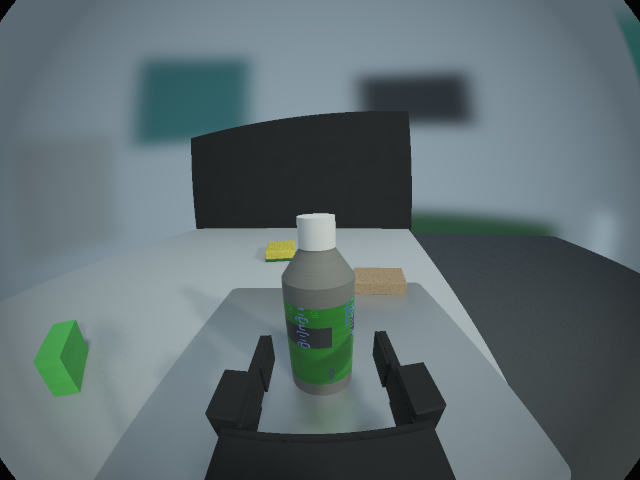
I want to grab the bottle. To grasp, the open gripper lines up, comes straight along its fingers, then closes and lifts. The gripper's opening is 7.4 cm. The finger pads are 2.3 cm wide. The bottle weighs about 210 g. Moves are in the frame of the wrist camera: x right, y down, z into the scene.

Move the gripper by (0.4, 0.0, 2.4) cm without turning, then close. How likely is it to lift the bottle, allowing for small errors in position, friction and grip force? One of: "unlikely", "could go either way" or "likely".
likely

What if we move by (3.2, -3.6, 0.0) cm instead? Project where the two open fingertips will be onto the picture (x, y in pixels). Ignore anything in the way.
(316, 301) and (417, 294)

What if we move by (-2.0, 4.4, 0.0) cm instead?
(252, 391) and (344, 391)
